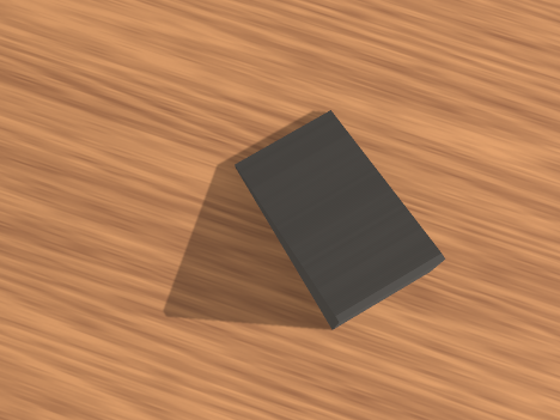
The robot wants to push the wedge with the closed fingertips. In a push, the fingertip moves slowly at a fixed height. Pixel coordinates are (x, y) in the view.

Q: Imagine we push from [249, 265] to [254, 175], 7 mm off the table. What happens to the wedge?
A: It slides, and turns clockwise by about 15° (seen from above).
